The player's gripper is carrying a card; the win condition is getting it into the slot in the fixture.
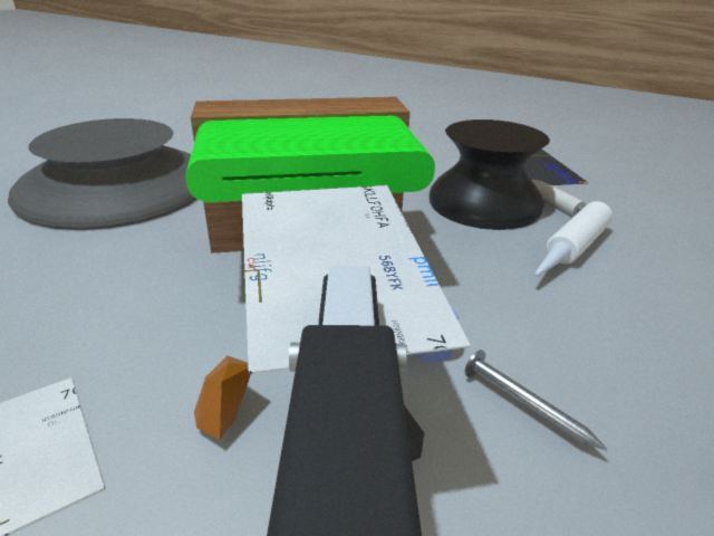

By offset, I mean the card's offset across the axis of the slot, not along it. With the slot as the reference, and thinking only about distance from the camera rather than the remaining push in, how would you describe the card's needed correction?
Closer to the camera

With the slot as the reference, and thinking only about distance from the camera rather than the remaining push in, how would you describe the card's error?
Further from the camera than the target

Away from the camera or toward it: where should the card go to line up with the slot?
Toward it

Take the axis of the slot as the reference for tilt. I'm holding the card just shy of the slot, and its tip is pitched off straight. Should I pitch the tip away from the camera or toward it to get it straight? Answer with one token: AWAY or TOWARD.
AWAY

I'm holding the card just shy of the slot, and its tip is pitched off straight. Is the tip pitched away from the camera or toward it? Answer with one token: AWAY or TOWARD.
TOWARD

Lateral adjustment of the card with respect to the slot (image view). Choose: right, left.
Left

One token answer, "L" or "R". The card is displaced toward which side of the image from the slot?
R
